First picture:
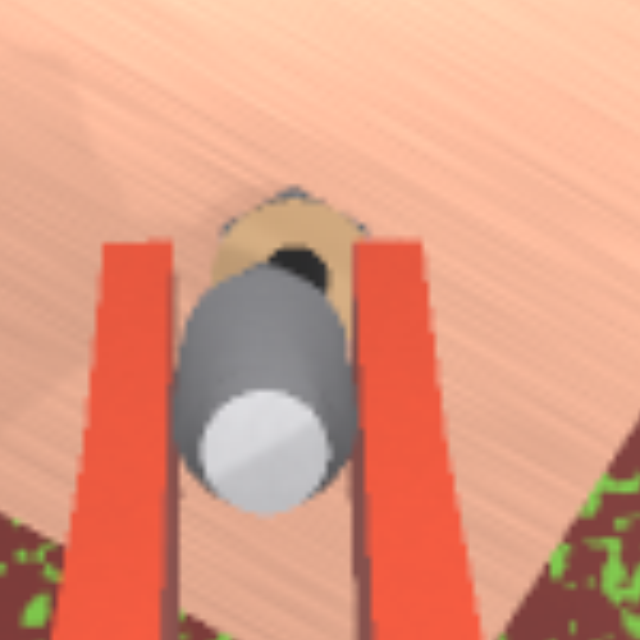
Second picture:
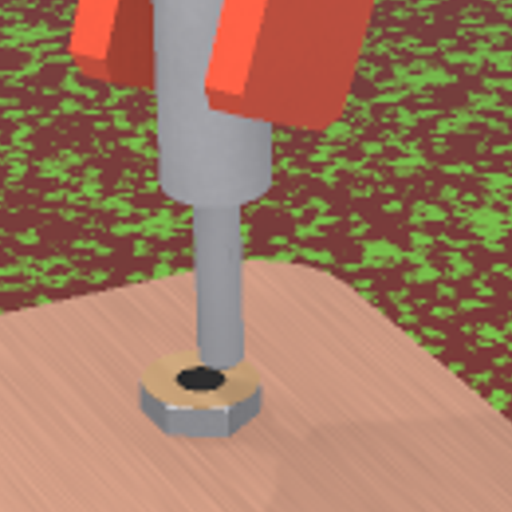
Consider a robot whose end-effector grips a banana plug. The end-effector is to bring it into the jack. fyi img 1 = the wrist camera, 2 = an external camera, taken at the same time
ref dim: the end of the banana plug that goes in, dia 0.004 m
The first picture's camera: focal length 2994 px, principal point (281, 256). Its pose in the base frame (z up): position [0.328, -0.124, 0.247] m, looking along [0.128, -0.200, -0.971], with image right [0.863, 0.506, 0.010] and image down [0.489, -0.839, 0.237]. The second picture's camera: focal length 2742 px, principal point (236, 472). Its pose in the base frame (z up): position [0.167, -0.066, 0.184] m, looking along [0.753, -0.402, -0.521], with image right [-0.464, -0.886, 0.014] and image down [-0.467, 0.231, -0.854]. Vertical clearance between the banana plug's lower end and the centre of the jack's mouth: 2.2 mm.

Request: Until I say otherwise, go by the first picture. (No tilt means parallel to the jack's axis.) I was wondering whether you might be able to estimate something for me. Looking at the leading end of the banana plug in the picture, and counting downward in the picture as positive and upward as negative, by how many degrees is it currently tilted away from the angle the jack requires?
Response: +4°

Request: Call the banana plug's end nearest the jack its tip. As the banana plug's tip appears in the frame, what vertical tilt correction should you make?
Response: Tip tilted up

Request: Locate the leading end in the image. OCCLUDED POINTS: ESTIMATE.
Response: (263, 293)

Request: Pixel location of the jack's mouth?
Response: (294, 280)

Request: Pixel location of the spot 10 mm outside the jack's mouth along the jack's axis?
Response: (296, 321)

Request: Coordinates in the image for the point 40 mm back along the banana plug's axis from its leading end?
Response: (265, 442)

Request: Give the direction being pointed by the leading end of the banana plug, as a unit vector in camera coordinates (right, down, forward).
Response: [-0.01, -0.17, 0.99]

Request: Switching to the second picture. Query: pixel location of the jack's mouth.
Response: (200, 379)

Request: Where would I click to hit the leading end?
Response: (221, 361)

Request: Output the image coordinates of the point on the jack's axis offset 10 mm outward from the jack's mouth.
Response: (201, 278)

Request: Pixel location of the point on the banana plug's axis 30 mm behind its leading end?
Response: (212, 49)

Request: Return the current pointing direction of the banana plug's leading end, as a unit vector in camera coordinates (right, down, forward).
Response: [0.02, 0.82, 0.57]

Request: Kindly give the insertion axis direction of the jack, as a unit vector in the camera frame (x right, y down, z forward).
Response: [-0.01, 0.85, 0.52]

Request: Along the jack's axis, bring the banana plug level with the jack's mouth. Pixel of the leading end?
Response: (221, 384)

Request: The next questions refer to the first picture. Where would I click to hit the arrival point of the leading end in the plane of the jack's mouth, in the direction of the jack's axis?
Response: (263, 284)
